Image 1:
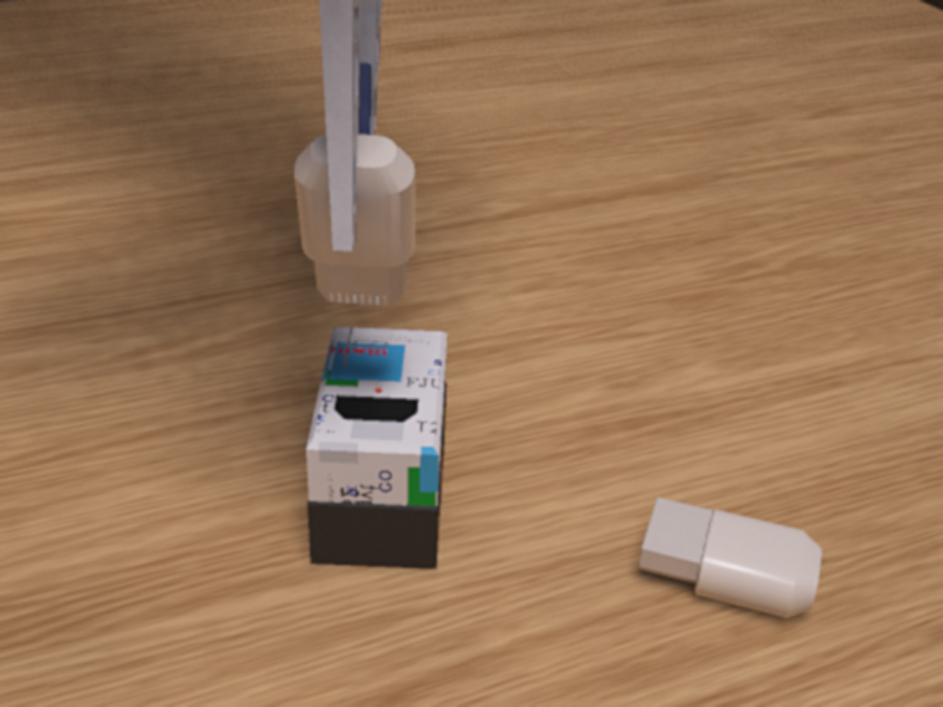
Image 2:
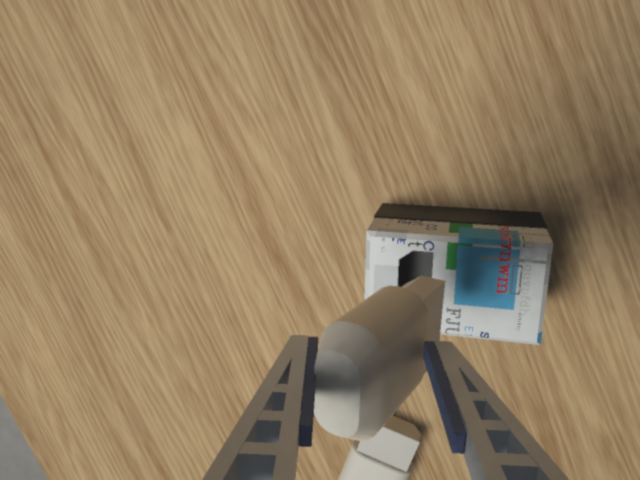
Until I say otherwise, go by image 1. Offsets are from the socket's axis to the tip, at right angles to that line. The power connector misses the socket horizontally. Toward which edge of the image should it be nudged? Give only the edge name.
right
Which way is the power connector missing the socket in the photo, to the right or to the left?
It's missing it to the left.
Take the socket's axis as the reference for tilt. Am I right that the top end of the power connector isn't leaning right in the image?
Yes
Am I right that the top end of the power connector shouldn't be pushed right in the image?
No
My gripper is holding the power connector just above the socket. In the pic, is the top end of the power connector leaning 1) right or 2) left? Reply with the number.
2
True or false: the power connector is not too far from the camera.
False
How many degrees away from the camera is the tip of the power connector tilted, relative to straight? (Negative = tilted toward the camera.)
17°
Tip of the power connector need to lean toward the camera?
Yes
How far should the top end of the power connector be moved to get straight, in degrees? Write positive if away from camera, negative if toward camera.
+17°
